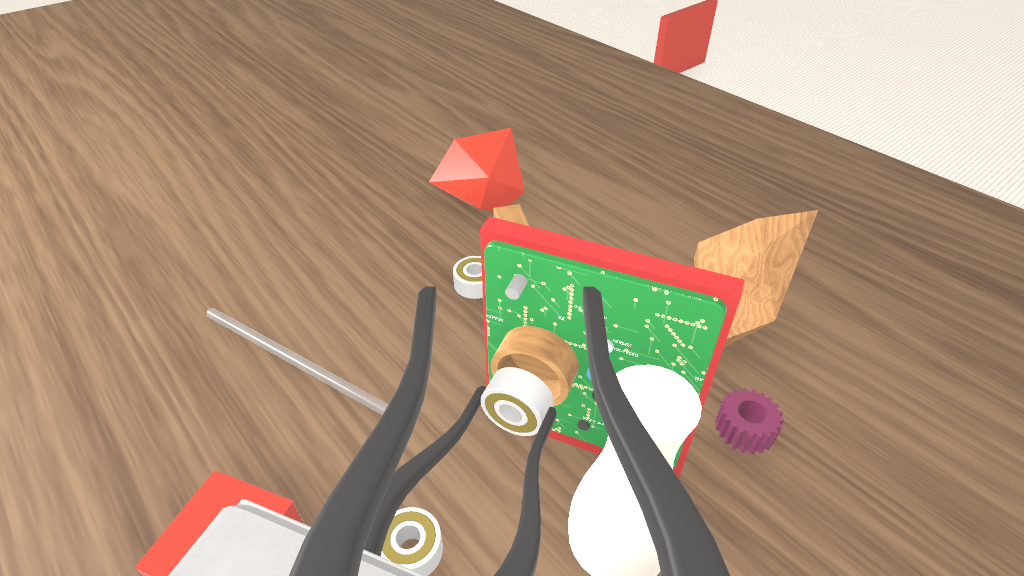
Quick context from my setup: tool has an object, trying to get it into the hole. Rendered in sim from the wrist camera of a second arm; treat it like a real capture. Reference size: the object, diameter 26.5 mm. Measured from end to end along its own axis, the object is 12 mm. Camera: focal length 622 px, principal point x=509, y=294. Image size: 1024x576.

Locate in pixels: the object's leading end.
x=523, y=391
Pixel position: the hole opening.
x=528, y=378
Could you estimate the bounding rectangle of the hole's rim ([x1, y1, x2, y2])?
[498, 354, 560, 401]
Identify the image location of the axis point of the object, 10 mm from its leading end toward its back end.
x=512, y=409
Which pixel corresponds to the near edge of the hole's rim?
x=538, y=360
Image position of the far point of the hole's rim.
x=520, y=395
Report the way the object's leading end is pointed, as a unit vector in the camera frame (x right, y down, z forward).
[0.43, -0.62, 0.66]
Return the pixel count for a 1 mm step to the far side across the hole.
1.5
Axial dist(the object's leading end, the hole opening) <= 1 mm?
no
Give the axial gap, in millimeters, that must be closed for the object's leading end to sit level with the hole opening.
5.3 mm
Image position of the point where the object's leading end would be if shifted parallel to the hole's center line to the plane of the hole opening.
x=528, y=381
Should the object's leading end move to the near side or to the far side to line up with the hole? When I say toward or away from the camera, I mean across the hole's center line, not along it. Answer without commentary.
near side
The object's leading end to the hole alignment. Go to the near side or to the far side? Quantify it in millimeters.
near side, 2.1 mm
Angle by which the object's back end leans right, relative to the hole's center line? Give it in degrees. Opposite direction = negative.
-2
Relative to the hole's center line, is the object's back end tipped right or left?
left
